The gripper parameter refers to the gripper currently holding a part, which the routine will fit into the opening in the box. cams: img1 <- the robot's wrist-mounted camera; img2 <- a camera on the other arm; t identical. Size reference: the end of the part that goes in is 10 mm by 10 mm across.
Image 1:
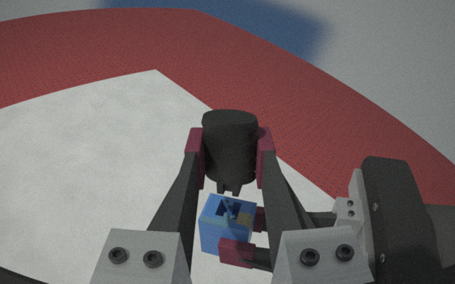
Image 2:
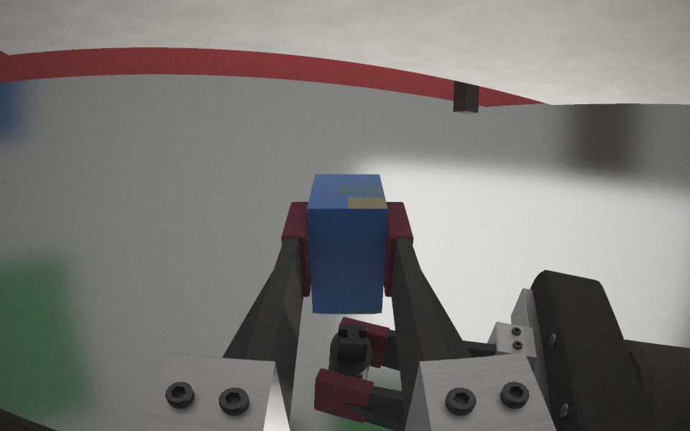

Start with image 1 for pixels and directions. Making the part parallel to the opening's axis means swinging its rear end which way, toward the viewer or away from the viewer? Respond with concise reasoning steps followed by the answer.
If it were straight, the part would be seen about 44° from end-on
It's seen about 49° from end-on
Its rear end leans 49 - 44 = 5° away from the viewer, so its leading end points toward the viewer
Answer: Toward
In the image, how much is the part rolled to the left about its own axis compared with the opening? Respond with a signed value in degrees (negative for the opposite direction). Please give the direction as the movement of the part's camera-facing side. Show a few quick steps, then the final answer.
Across its leading end, its midline runs from [220, 187] to [240, 190]
Matched to the opening, that would run from [220, 187] to [240, 190]
So it's rolled about 0°
Answer: 0
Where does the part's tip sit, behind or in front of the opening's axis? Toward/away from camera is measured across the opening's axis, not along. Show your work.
Image 1: leading end at [230, 188], opening at [228, 209]
Image 2: leading end at [353, 334], opening at [347, 292]
Let g be the gap along the axis, d the offset away from image 1's camera, and s the offset to the right in image 1
s ≈ 0.5 mm
In image 1 it looks 9.4 mm out along the axis: 0.63 g + 0.77 d = 9.4
In image 2 it looks 14.7 mm out along the axis: 0.81 g - 0.14 d + 0.57 s = 14.7
Solving: g = 17.4 mm, d = -2.1 mm
Answer: In front
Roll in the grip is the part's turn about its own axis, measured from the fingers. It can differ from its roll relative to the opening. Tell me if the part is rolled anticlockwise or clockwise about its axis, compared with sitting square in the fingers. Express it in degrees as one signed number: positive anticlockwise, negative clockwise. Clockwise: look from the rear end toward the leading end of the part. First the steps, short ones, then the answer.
Across its leading end, its midline runs from [220, 187] to [240, 190]
Square in the fingers, that would run from [220, 188] to [240, 188]
So it's rolled about 15° clockwise
Answer: -15
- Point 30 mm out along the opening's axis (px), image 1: [230, 165]
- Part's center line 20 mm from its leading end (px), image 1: [229, 152]
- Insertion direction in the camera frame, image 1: [-0.03, 0.81, 0.58]
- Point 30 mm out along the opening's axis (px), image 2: [347, 356]
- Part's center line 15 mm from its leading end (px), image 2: [349, 361]
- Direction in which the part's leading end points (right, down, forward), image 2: [0.08, -0.88, -0.48]
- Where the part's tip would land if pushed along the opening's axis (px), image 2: [353, 293]
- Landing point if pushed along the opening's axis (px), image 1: [229, 212]
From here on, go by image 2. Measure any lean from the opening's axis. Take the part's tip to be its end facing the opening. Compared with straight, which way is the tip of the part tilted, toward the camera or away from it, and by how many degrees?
Toward the camera, 4°
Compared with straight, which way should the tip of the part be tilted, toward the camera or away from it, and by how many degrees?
Away from the camera, 4°
